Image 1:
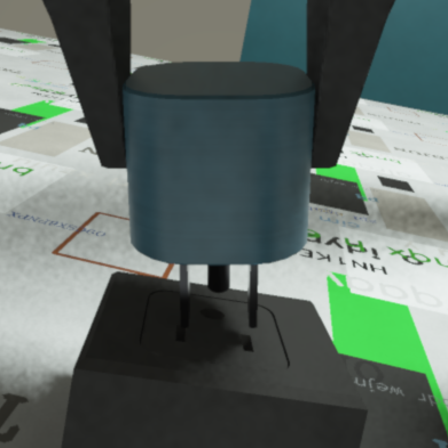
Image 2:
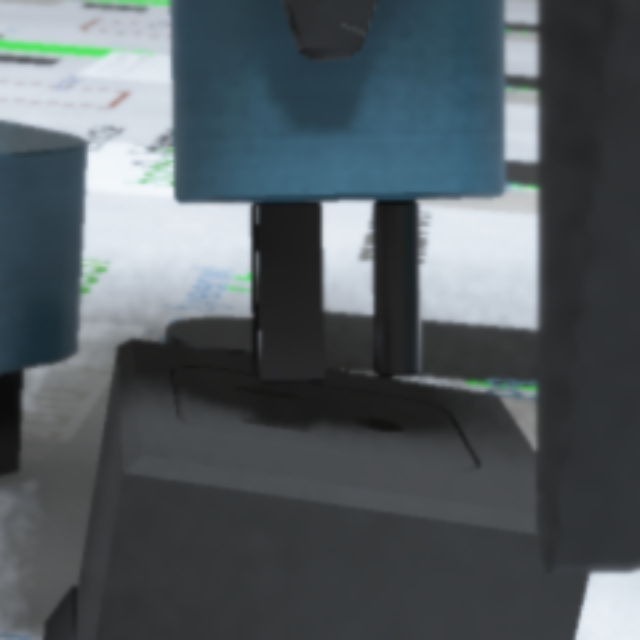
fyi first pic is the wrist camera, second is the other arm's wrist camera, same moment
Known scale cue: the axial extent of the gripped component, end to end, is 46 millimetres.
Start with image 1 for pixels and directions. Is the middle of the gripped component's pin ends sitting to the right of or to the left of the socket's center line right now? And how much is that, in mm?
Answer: 0.3 mm right
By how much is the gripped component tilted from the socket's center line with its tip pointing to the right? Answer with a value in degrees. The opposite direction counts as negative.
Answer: 9
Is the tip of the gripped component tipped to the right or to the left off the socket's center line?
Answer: right
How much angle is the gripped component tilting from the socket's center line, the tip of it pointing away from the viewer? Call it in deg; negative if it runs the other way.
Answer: 11
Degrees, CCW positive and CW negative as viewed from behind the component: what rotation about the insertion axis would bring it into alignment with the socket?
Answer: 2°
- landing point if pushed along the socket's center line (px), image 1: [215, 324]
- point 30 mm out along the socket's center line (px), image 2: [377, 120]
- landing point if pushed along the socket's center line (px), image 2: [331, 418]
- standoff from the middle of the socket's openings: 4.3 mm
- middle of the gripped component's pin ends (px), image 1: [218, 304]
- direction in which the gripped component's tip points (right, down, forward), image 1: [0.00, 0.95, 0.30]
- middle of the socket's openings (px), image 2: [321, 416]
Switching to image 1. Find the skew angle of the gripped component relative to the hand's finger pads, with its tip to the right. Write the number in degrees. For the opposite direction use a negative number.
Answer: 0
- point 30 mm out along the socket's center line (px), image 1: [240, 180]
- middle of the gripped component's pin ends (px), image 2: [338, 377]
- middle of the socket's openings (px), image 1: [213, 326]
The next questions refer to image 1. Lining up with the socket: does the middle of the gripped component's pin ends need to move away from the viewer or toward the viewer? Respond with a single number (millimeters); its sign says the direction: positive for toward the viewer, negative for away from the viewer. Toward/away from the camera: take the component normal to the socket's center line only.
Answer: 1.0
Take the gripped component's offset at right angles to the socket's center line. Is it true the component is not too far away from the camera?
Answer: No
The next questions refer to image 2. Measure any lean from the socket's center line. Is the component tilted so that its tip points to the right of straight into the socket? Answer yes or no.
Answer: yes
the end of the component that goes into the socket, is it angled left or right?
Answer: right
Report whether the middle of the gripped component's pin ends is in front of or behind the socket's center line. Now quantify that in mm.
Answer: 0.2 mm in front
